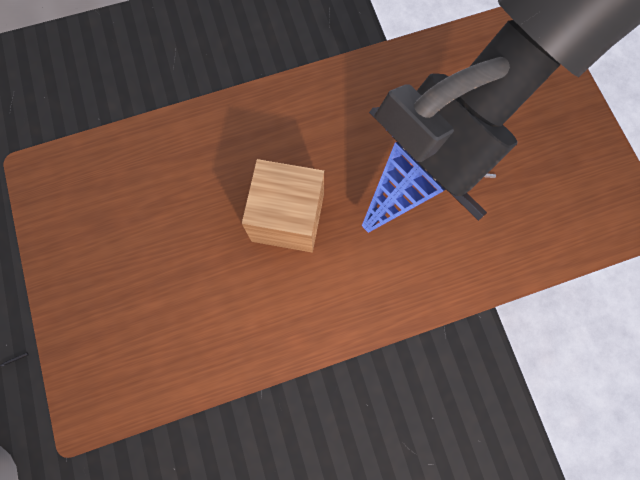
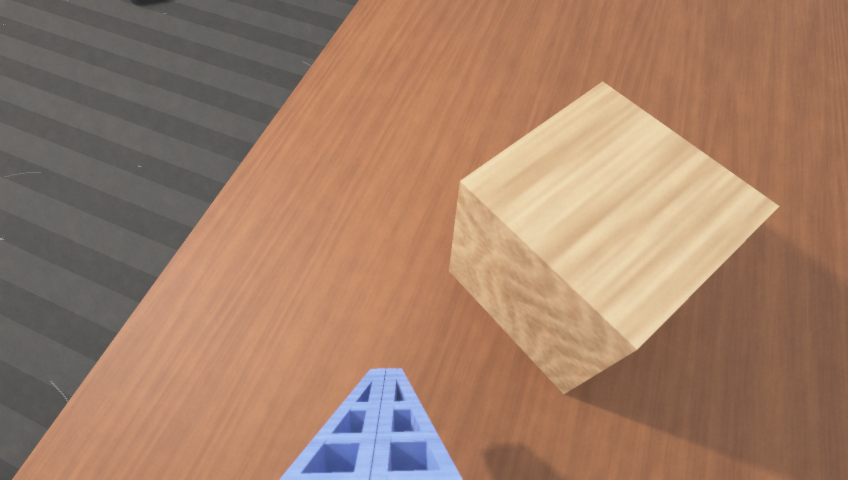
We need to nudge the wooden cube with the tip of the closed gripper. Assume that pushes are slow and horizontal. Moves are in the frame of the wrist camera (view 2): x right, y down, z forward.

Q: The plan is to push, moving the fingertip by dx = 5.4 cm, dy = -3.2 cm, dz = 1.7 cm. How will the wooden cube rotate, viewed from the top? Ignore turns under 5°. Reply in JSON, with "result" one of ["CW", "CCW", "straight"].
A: {"result": "straight"}

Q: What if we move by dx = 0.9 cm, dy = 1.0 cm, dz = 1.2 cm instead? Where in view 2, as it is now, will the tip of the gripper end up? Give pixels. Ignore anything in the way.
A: [418, 397]

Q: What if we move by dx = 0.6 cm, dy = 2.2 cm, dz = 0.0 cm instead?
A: [406, 455]

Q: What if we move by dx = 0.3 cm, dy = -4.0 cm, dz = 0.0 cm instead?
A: [395, 237]

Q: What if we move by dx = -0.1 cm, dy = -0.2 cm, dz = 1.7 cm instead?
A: [387, 356]

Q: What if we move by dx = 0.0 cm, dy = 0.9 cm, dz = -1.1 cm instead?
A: [382, 425]

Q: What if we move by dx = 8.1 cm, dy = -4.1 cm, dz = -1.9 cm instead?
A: [717, 230]
